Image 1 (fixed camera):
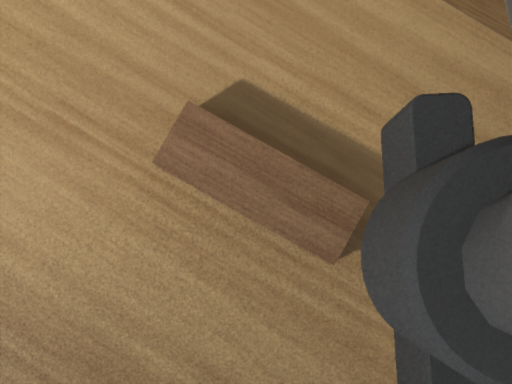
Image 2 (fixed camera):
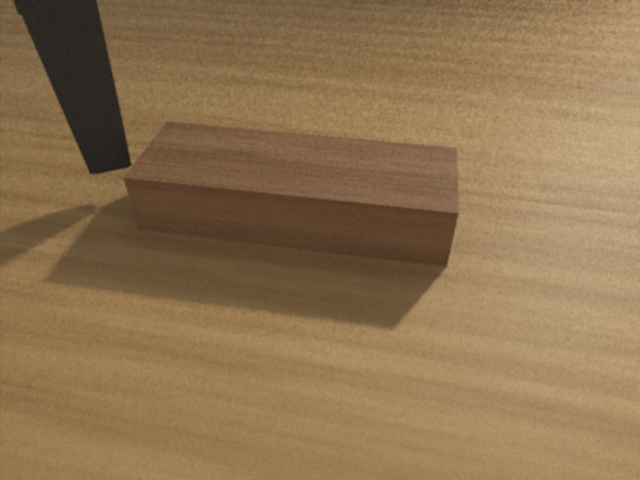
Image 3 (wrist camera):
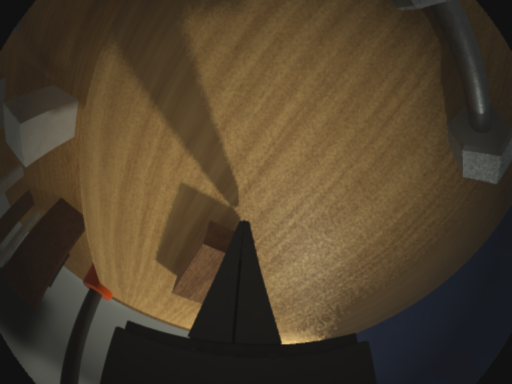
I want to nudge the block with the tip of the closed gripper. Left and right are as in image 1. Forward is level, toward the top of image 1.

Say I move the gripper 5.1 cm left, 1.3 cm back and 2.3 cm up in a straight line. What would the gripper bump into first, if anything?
The block
